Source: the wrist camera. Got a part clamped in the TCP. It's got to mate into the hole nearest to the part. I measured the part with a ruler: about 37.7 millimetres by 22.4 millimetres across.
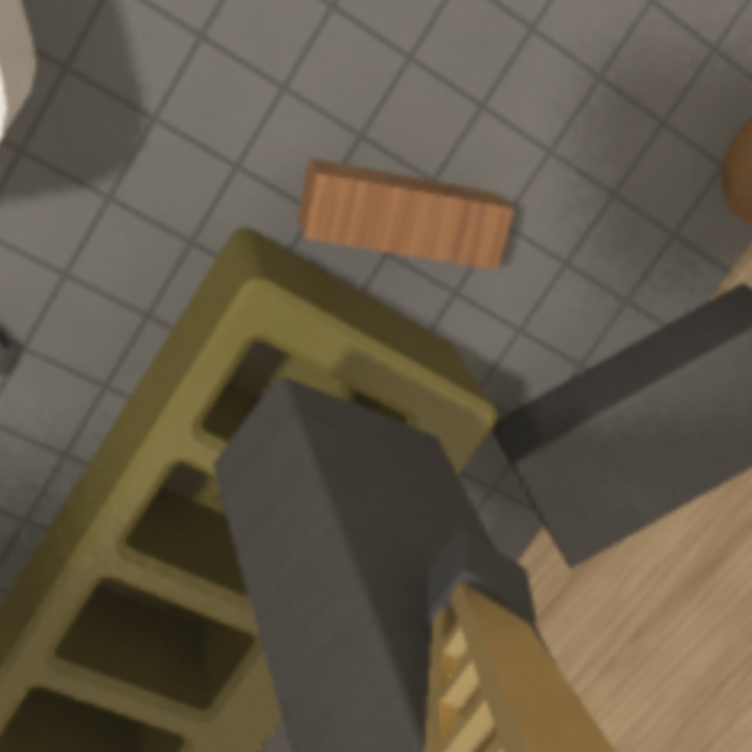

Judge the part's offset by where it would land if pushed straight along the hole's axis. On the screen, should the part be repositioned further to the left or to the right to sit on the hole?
It should be repositioned further to the left.
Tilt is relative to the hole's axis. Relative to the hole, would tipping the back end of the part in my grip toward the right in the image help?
No
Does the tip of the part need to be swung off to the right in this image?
Yes.
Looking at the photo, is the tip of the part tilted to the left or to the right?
To the left.
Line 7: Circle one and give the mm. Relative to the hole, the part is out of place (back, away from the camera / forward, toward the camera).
Forward, toward the camera, 9 mm
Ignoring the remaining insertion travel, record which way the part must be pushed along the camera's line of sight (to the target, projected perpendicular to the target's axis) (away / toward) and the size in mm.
Away, 9 mm
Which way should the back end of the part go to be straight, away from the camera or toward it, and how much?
Toward the camera, 16 degrees.
